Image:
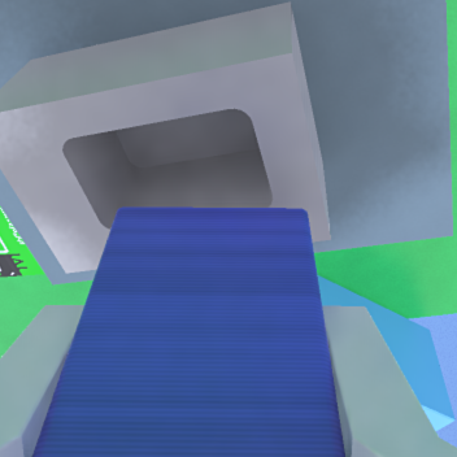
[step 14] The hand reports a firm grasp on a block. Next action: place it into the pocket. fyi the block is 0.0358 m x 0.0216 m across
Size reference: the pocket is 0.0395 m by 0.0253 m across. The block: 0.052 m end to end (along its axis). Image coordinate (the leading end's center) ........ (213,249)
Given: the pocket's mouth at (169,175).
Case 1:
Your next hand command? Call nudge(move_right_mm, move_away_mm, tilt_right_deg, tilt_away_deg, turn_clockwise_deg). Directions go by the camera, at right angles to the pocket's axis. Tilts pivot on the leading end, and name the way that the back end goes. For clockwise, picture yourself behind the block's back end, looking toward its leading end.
nudge(-12.1, -6.9, -3, 2, -14)
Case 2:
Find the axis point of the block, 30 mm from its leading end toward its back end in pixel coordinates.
(201,399)
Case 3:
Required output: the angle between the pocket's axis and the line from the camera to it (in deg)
39°
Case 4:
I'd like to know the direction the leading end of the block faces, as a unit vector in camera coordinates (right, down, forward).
[0.01, -0.53, 0.85]
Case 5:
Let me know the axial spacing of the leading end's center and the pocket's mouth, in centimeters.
1.1 cm
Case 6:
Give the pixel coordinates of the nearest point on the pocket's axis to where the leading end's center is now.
(157,210)
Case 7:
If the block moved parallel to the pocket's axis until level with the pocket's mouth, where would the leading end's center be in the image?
(219,213)
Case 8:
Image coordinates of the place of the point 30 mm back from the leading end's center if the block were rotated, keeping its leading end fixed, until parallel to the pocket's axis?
(188,400)
